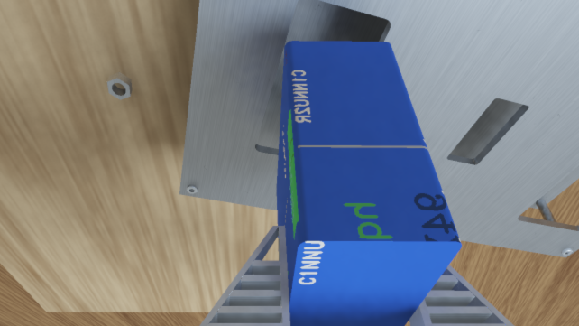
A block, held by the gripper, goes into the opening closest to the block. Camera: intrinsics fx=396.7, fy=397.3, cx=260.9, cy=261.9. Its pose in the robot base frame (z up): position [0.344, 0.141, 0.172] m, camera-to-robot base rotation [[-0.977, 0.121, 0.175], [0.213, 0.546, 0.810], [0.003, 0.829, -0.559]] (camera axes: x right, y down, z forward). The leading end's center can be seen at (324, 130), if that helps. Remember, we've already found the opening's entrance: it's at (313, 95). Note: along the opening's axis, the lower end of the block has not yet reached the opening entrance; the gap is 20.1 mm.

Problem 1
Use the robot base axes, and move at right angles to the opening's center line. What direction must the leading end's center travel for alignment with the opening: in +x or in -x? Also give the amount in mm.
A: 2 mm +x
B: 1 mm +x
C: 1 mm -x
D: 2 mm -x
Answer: A
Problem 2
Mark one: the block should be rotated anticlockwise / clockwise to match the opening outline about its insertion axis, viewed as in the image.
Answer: clockwise
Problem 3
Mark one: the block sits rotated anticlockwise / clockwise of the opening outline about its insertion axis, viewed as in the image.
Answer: anticlockwise
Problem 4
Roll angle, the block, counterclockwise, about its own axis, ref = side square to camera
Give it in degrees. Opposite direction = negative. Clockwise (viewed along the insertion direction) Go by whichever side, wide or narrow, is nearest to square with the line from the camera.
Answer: -15
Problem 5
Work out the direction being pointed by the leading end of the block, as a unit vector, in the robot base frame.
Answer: [0.00, 0.00, -1.00]
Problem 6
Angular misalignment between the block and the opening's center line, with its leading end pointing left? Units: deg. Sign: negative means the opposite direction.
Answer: 0
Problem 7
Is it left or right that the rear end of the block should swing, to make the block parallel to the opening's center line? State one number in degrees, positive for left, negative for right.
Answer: 0
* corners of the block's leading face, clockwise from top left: (284, 40), (393, 41), (351, 192), (276, 191)
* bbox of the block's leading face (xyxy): [276, 40, 393, 192]
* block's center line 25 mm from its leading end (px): (331, 184)
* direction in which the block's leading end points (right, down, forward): [0.00, -0.83, 0.56]
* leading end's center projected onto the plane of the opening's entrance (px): (319, 94)
